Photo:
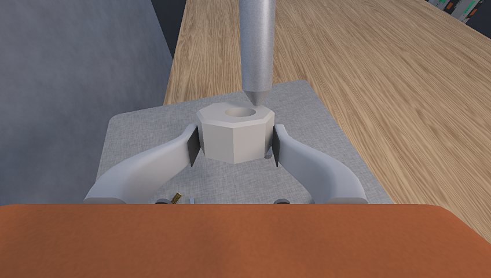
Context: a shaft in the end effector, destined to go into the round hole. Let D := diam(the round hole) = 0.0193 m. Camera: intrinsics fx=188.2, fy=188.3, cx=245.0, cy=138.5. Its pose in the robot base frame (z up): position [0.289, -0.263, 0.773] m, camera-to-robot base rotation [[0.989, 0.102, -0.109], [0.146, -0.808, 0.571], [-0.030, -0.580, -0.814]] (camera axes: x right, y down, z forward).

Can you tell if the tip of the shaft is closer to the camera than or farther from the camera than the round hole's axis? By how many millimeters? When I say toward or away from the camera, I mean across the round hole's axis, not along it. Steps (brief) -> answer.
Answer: Leading end at [256, 105], round hole at [240, 111]
Gap along the axis ≈ 2.3 mm
Pushed straight in, it lands at [256, 108]
Its miss has a component of 3.5 px farther from the camera
Scale that way ≈ 0.46 px/mm
Offset = 3.5 / 0.46 = 7.6 mm
Answer: 7.6 mm farther
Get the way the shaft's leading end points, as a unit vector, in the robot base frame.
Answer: [0.06, -0.43, -0.90]
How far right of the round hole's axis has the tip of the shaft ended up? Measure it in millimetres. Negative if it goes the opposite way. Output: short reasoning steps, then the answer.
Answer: Leading end at [256, 105], round hole at [240, 111]
Gap along the axis ≈ 2.3 mm
Pushed straight in, it lands at [256, 108]
Its miss has a component of 16.3 px right
Scale that way ≈ 1.56 px/mm
Offset = 16.3 / 1.56 = 10.4 mm
Answer: 10.4
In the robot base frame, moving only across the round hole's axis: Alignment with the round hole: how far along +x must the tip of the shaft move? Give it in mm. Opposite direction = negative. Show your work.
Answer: Move right ≈ -10.4 mm, along [0.99, 0.13, -0.02]
Move farther from the camera ≈ -7.5 mm, along [-0.12, 0.87, -0.48]
x: -10.4 × 0.99 + -7.5 × -0.12 = -9.4 mm
Answer: -9.4
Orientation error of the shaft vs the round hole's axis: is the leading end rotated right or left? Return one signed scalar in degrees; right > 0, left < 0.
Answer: 1
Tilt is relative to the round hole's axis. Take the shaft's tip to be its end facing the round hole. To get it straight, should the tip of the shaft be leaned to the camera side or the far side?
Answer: Lean it 3° to the camera side.
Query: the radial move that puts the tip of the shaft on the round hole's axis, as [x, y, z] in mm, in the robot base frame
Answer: [-9.4, -7.9, 3.9]
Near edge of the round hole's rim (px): [239, 116]
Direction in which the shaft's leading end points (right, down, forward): [0.03, 0.88, 0.48]
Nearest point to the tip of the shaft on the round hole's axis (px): [240, 108]
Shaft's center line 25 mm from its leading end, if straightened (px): [257, 63]
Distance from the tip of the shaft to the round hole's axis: 12.9 mm
